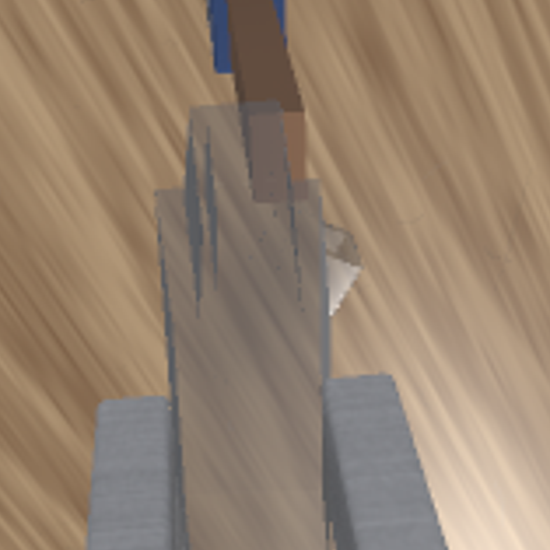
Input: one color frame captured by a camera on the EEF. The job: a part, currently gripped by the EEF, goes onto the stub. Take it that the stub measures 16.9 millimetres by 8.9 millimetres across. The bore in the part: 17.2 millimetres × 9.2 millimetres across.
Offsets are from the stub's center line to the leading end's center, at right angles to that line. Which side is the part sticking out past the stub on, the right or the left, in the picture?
left
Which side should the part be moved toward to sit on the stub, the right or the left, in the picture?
right
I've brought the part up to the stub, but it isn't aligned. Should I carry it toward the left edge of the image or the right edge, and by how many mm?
The right edge, 6.3 mm
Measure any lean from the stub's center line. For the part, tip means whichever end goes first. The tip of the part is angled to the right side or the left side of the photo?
It is angled to the right side.
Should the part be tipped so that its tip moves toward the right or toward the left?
Its tip should move toward the left.
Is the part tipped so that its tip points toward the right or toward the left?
Its tip points toward the right.
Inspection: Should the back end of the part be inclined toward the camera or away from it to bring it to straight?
The back end should be inclined 4° away from the camera.
